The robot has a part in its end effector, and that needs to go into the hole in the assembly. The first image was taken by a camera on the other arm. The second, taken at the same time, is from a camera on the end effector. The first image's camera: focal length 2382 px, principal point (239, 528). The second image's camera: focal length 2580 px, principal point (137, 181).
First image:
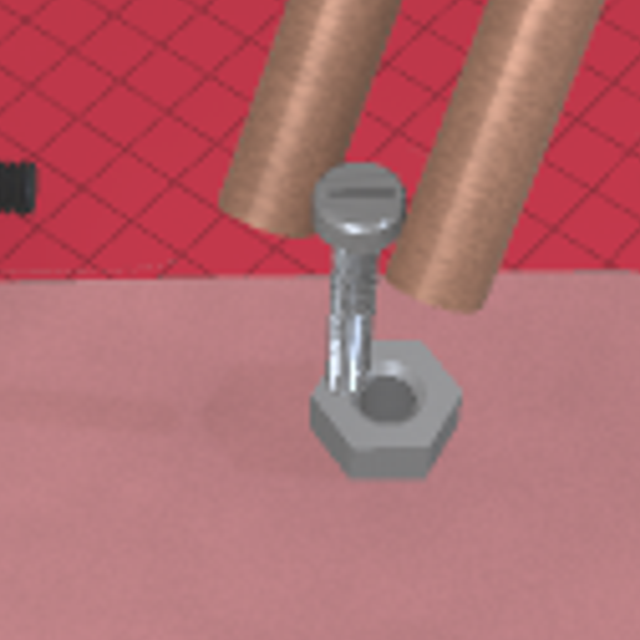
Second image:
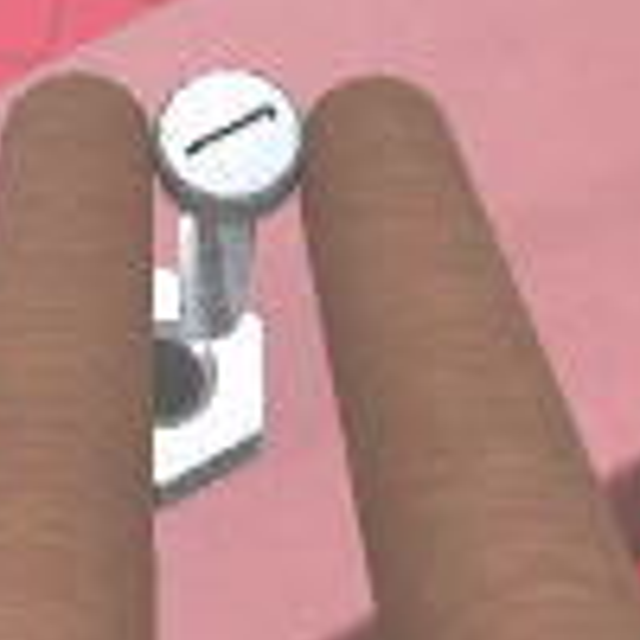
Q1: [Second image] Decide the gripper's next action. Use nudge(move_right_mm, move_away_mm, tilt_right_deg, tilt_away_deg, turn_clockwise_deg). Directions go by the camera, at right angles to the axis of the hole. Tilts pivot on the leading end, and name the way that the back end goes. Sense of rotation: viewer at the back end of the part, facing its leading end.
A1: nudge(-3.4, -3.5, -1, 1, 0)
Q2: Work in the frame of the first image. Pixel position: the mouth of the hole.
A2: (387, 393)
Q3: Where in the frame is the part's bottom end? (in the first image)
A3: (347, 380)
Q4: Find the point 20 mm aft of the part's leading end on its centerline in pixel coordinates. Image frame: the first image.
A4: (355, 265)
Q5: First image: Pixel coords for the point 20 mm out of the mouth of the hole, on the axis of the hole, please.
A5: (397, 285)
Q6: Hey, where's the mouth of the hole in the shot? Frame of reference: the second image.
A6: (160, 373)
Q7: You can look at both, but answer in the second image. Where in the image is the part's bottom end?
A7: (210, 312)
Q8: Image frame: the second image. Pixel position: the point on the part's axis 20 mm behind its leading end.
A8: (222, 205)
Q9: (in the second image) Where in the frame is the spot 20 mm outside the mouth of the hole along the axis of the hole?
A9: (163, 267)
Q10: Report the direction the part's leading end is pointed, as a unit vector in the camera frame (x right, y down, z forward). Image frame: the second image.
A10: [-0.01, 0.40, 0.92]
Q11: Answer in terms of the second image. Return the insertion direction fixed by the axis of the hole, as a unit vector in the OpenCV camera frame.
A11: [0.00, 0.42, 0.91]
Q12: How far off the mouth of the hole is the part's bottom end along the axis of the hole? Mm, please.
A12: 4 mm
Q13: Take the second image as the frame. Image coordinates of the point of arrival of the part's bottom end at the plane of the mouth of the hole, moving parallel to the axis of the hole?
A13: (208, 332)
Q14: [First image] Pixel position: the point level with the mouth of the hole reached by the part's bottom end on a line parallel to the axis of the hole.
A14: (345, 401)
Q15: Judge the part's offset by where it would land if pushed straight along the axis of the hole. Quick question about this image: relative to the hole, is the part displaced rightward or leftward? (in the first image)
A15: It's displaced leftward.
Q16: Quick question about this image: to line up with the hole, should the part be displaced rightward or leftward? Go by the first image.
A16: It should be displaced rightward.
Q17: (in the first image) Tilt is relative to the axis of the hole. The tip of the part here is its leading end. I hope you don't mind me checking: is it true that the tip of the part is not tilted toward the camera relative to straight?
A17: No
